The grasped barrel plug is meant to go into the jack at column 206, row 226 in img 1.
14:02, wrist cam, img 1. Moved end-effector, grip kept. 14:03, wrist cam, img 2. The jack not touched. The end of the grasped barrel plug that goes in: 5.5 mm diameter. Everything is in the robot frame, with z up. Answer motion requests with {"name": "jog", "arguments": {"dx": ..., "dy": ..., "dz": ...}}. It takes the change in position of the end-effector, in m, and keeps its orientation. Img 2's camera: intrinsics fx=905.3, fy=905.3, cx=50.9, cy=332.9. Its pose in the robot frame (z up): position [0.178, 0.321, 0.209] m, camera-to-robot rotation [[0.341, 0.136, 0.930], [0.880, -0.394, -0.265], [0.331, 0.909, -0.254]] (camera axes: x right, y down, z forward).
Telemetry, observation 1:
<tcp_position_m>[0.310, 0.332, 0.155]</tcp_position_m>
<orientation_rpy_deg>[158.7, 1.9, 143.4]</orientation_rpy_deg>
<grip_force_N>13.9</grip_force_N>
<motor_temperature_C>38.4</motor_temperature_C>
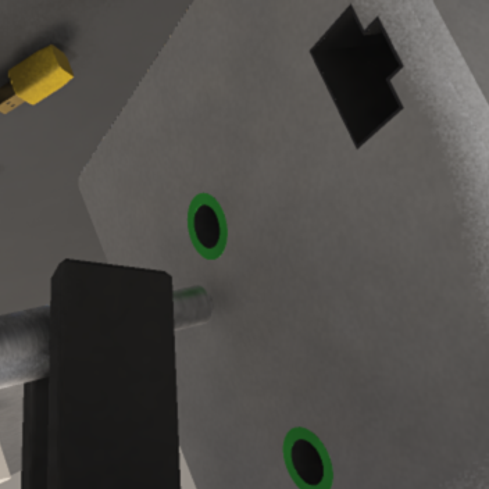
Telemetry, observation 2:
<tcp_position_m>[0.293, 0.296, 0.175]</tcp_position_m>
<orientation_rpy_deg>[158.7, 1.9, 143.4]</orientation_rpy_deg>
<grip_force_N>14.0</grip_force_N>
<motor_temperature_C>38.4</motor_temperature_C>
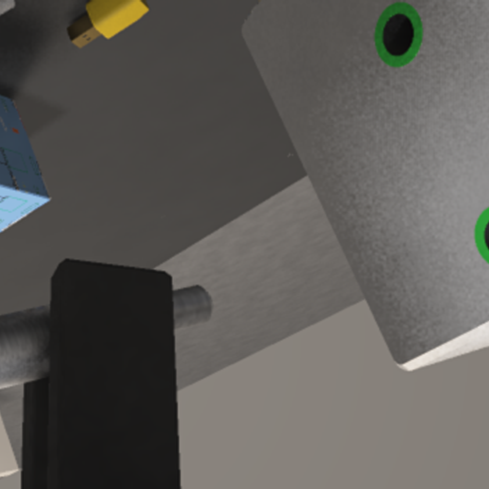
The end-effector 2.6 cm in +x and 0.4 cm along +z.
{"name": "jog", "arguments": {"dx": 0.026, "dy": 0.000, "dz": 0.004}}
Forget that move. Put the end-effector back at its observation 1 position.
{"name": "jog", "arguments": {"dx": 0.017, "dy": 0.036, "dz": -0.020}}
